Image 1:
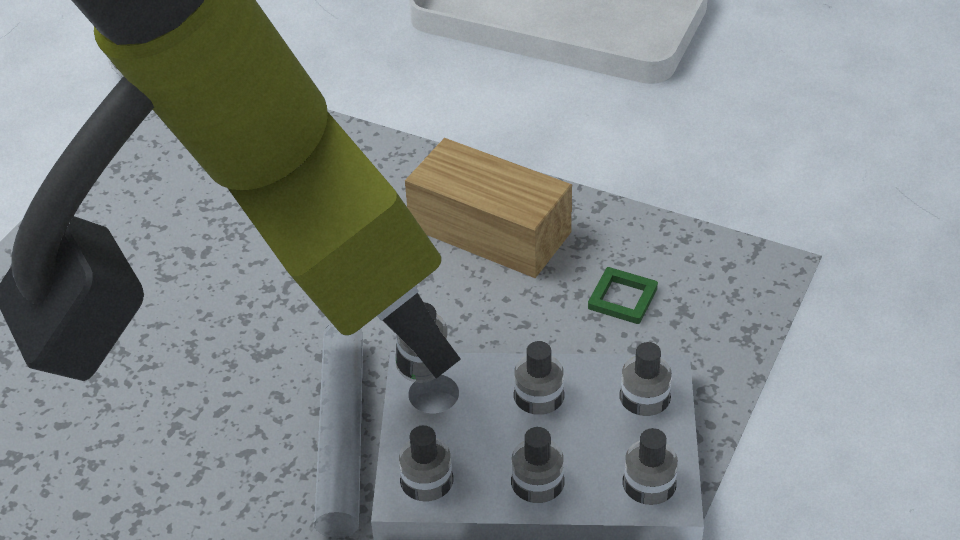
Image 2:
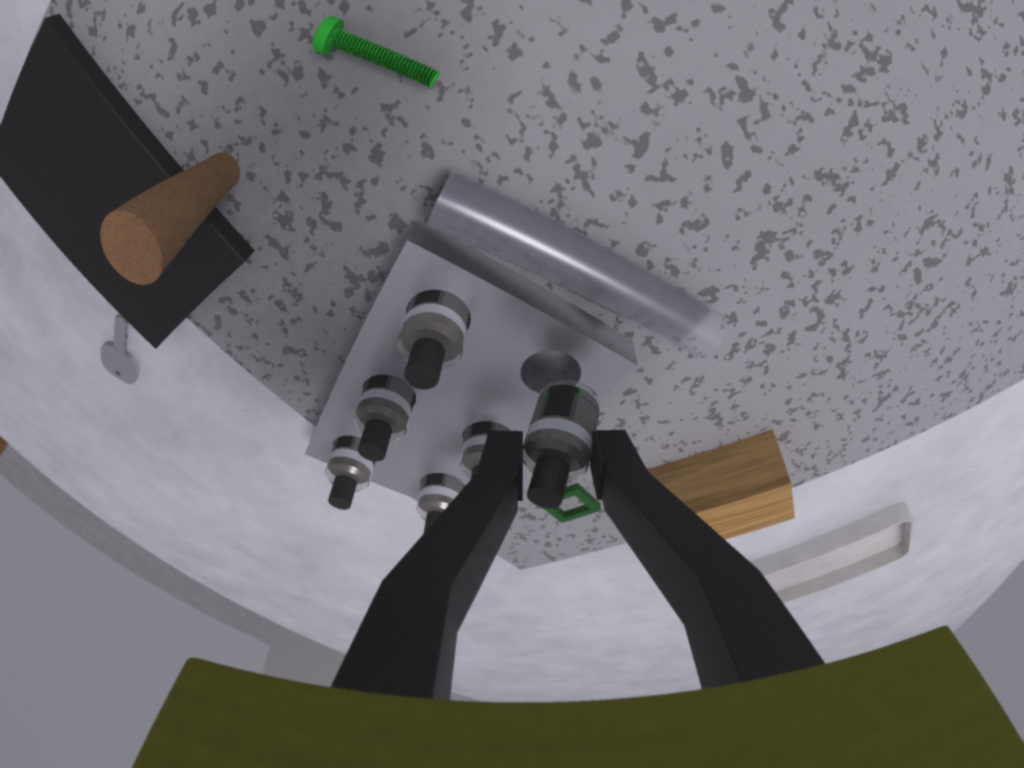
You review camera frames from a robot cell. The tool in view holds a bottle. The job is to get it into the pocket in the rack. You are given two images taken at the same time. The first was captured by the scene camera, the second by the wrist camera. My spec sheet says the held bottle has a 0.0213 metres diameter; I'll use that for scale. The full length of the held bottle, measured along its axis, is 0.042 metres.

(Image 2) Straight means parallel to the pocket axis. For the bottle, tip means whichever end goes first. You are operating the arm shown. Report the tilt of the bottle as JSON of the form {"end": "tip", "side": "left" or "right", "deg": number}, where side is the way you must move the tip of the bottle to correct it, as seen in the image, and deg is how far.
{"end": "tip", "side": "left", "deg": 12}
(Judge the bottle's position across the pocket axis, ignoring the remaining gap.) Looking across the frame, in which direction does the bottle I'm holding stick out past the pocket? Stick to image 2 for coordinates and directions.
To the right.
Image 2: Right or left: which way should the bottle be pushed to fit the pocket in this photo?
It should be pushed to the left.
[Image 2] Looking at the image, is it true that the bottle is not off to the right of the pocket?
No
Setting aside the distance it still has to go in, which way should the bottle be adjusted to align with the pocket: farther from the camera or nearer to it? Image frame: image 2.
Farther
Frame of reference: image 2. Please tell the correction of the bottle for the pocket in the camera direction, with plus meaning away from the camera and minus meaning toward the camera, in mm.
+1.8 mm
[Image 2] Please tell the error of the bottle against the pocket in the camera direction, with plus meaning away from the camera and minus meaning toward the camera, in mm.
-1.8 mm
